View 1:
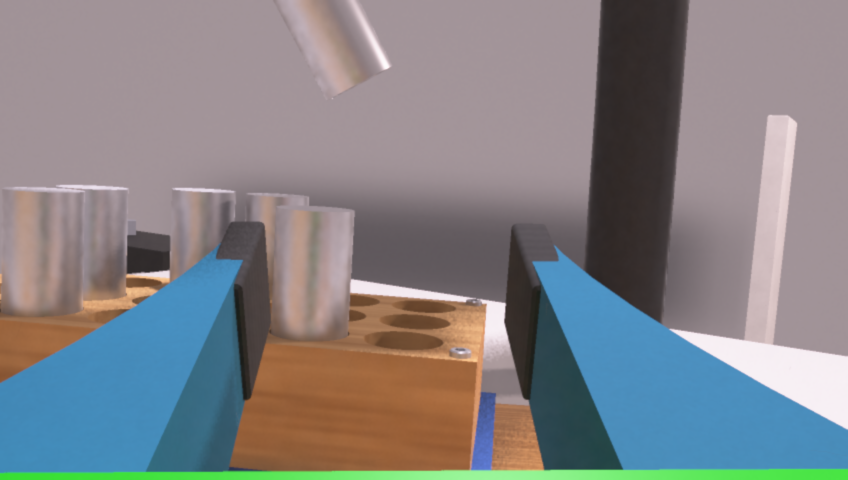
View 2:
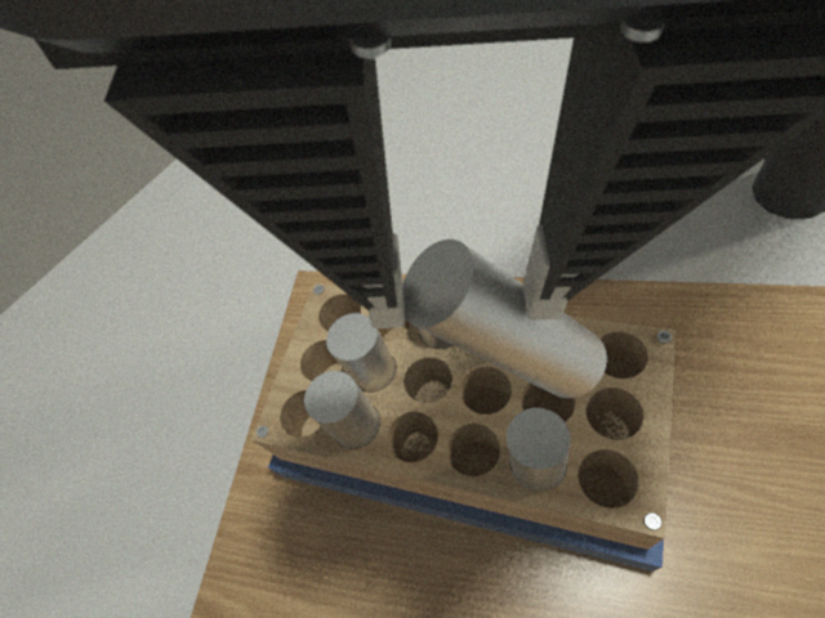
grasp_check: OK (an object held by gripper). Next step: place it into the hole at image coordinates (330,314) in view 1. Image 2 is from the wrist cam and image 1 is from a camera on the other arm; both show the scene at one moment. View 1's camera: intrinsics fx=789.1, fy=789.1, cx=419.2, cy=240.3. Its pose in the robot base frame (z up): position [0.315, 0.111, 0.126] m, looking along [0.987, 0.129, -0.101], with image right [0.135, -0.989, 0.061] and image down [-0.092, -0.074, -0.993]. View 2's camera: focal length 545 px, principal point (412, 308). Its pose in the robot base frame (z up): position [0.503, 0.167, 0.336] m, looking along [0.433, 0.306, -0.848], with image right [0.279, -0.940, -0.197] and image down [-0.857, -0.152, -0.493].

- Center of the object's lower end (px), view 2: (571, 362)

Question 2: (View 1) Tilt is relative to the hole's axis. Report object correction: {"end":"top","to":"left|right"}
{"end":"top","to":"right"}

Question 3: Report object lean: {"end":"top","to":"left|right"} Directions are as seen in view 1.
{"end":"top","to":"left"}
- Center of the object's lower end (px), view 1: (359, 83)
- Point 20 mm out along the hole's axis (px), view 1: (333, 261)

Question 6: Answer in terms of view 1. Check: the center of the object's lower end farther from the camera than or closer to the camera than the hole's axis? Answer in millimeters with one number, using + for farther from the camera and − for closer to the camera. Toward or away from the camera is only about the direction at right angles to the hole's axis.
-16.6

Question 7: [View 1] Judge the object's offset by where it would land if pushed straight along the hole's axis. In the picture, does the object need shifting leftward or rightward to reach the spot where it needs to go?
It needs shifting leftward.

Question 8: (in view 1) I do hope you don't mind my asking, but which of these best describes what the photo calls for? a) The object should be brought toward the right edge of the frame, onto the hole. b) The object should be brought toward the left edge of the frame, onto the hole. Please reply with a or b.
b
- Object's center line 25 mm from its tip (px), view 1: (324, 16)
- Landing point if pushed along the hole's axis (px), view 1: (346, 324)
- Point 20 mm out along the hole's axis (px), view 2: (548, 386)
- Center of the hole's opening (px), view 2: (548, 401)
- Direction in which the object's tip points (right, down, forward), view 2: [0.68, 0.35, 0.64]
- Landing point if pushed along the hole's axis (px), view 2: (562, 433)
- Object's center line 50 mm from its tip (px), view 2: (489, 314)

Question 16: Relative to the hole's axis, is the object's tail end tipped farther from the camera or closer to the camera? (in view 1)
Closer

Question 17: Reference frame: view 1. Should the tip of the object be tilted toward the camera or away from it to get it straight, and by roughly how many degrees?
Toward the camera, 3°

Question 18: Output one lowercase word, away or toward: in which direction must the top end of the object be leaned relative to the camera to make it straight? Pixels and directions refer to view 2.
away

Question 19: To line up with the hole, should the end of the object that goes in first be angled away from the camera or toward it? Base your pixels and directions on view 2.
toward
